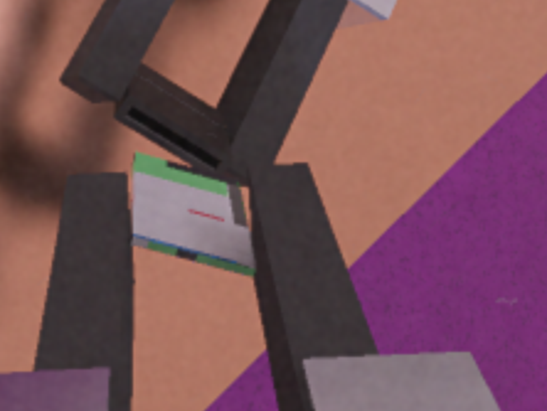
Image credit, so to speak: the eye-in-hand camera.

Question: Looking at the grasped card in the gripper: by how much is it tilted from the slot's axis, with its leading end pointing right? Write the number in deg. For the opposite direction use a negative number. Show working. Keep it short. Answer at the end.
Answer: Leading end at (185, 169)
30 mm back along its center line: (192, 250)
If it were straight, that would be at (194, 251)
The difference has a component of 1.2 px left
At about 5.34 px/mm, that's 1.2 / 5.34 = 0.2 mm
Its rear end leans asin(0.2 / 30) = 0° that way
So: 0

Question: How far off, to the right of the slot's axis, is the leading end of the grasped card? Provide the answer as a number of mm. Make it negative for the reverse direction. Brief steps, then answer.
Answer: Leading end at (185, 169), slot at (173, 138)
Gap along the axis ≈ 6.3 mm
Pushed straight in, it lands at (184, 155)
Its miss has a component of 9.1 px right
Scale that way ≈ 4.38 px/mm
Offset = 9.1 / 4.38 = 2.1 mm
So: 2.1

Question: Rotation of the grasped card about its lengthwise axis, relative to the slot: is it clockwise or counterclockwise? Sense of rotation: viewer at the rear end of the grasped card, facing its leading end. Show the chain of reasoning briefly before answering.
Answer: Across its leading end, its midline runs from (133, 155) to (237, 183)
Matched to the slot, that would run from (140, 141) to (230, 196)
So it's rolled about 17° counterclockwise
So: Counterclockwise

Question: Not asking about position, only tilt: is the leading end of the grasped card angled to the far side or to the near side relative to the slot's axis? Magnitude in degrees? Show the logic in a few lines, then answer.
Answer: If it were straight, the grasped card would be seen about 29° from end-on
It's seen about 29° from end-on
Its rear end leans 29 - 29 = 0°
So: 0 degrees

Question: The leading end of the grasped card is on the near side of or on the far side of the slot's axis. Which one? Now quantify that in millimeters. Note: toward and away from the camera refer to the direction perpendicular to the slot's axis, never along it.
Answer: 4.3 mm to the far side

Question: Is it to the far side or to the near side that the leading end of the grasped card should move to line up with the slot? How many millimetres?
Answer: 4.3 mm to the near side

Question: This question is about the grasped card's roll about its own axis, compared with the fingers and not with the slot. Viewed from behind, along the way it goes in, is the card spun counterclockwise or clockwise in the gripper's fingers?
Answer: clockwise

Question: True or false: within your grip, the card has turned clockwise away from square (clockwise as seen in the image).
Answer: True

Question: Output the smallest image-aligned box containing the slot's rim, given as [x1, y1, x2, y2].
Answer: [126, 107, 220, 169]

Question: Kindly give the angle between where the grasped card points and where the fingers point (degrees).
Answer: 0
